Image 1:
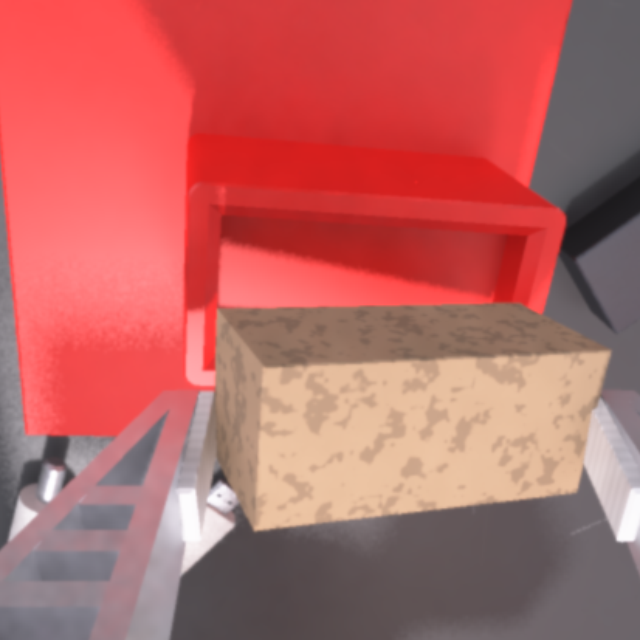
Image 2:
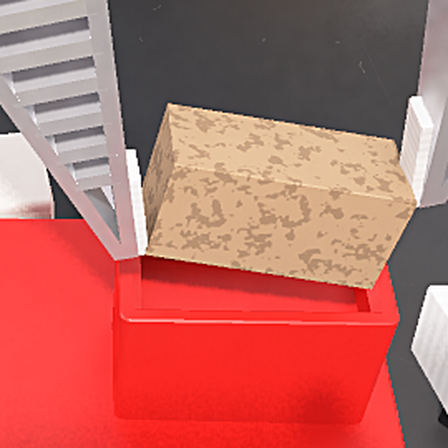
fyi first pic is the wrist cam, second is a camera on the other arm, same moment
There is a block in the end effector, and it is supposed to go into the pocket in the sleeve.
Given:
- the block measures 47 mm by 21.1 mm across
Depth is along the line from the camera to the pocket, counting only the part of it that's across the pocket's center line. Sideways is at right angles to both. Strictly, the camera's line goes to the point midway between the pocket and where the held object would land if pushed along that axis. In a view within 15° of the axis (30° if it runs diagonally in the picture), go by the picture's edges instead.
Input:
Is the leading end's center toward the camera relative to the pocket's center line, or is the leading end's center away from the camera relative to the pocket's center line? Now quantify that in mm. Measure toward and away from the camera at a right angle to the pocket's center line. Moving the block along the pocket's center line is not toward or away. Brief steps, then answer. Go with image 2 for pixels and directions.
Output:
Image 2: leading end at (252, 239), pocket at (252, 266)
Image 1: leading end at (370, 374), pocket at (372, 300)
Let g be the gap along the axis, d the offset away from image 2's camera, and s the offset to the right in image 2
s ≈ -1.0 mm
In image 2 it looks 5.4 mm out along the axis: 0.71 g + 0.71 d = 5.4
In image 1 it looks 9.3 mm out along the axis: 0.42 g - 0.62 d + 0.66 s = 9.3
Solving: g = 14.1 mm, d = -6.5 mm
Final answer: 6.5 mm toward

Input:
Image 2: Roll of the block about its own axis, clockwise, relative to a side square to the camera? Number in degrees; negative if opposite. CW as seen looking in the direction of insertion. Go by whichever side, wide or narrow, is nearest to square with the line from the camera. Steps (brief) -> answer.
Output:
Across its leading end, its midline runs from (142, 222) to (361, 256)
Square to the camera, that would run from (147, 200) to (361, 281)
So it's rolled about 20° counterclockwise
Final answer: -20

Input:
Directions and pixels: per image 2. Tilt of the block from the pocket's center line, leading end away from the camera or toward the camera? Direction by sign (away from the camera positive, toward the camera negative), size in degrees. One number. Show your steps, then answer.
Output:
If it were straight, the block would be seen about 46° from end-on
It's seen about 55° from end-on
Its rear end leans 55 - 46 = 9° away from the camera, so its leading end points toward the camera
Final answer: -9

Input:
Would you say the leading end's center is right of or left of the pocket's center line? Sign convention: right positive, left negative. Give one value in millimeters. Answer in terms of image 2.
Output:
-1.0

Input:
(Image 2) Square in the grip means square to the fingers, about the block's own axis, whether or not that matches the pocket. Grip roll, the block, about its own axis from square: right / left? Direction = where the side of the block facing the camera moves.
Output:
Left

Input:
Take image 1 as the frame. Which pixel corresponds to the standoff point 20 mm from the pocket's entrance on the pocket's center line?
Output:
(400, 353)

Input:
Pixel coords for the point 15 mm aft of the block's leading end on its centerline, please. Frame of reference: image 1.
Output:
(414, 414)

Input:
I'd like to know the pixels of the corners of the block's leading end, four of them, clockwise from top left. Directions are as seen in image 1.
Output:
(216, 307), (518, 302), (494, 427), (212, 450)

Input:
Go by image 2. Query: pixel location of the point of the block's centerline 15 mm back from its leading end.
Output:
(276, 182)

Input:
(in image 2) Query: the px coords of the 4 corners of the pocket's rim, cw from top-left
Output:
(140, 229), (356, 230), (373, 306), (142, 303)

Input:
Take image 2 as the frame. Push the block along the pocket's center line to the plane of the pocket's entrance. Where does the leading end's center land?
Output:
(243, 286)

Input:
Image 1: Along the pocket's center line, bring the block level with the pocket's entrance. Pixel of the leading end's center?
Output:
(353, 335)
